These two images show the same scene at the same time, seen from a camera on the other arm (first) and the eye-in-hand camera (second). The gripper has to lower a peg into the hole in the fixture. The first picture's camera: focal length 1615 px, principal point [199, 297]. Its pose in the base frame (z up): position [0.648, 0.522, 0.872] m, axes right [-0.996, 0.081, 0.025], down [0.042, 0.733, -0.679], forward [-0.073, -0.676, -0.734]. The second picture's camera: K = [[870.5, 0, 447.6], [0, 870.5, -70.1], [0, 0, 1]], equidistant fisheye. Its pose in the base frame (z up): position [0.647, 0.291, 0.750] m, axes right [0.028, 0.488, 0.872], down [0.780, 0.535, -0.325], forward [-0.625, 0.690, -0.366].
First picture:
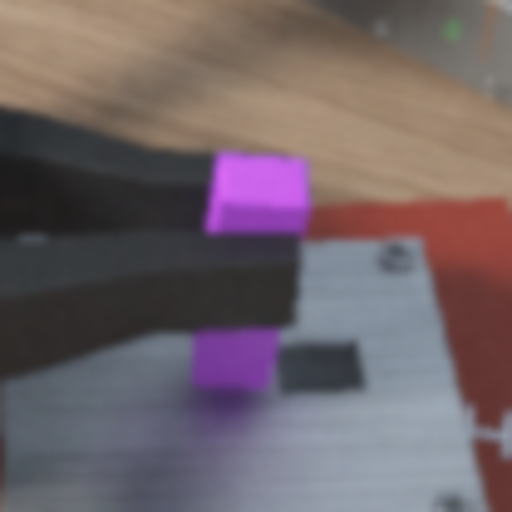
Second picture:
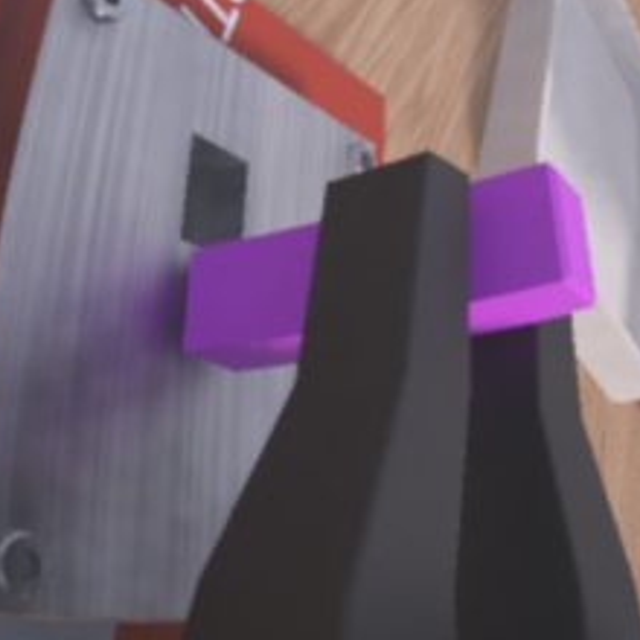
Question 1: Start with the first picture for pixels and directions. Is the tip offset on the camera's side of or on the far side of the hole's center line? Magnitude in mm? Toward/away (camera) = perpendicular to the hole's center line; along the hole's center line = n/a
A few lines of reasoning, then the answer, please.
The first picture: tip at [228, 366], hole at [319, 367]
The second picture: tip at [208, 312], hole at [216, 198]
Let g be the gap along the axis, d the offset away from the first picture's camera, and s the offset to the right in the first picture
s ≈ -14.1 mm
In the first picture it looks -1.6 mm out along the axis: 0.65 g + 0.76 d + 0.03 s = -1.6
In the second picture it looks -4.0 mm out along the axis: 0.75 g - 0.52 d + 0.41 s = -4.0
Solving: g = 0.8 mm, d = -2.2 mm
Final answer: Camera's side, 2.2 mm

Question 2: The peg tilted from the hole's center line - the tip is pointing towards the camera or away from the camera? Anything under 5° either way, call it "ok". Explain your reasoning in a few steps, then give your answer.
If it were straight, the peg would be seen about 40° from end-on
It's seen about 37° from end-on
Its back end leans 40 - 37 = 3° towards the camera, so its tip points away from the camera
Final answer: ok

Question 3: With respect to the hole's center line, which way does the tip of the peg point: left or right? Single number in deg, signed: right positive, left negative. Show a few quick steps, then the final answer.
Tip at [228, 366]
30 mm back along its center line: [253, 239]
If it were straight, that would be at [237, 229]
The difference has a component of 17.0 px right
At about 7.07 px/mm, that's 17.0 / 7.07 = 2.4 mm
Its back end leans asin(2.4 / 30) = 5° that way, so its tip points left
Final answer: -5
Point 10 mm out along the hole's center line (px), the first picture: [325, 324]
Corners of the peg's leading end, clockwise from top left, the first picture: [194, 345], [262, 349], [263, 387], [194, 384]
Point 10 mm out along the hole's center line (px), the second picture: [281, 184]
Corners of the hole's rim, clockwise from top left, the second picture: [192, 130], [249, 162], [241, 265], [179, 239]
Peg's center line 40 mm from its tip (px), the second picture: [549, 240]
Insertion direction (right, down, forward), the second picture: [-0.87, 0.32, 0.37]
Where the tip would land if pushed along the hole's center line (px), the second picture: [203, 313]
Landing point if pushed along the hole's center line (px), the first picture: [228, 369]

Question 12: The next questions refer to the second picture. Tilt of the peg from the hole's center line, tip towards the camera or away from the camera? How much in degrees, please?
Towards, 5°

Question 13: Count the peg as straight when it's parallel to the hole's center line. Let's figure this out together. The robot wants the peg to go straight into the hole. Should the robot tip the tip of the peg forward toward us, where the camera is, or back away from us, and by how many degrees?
Back away from us, 5 degrees.

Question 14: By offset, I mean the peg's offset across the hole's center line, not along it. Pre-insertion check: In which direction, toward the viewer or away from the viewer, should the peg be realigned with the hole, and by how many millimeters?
Away from the viewer, 5.9 mm

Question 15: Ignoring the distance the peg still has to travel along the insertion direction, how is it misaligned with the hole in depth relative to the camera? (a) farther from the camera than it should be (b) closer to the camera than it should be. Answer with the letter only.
b

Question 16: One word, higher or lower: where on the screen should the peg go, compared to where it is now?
higher

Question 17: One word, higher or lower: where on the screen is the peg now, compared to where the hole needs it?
lower

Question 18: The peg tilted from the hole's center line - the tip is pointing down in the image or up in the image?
Down
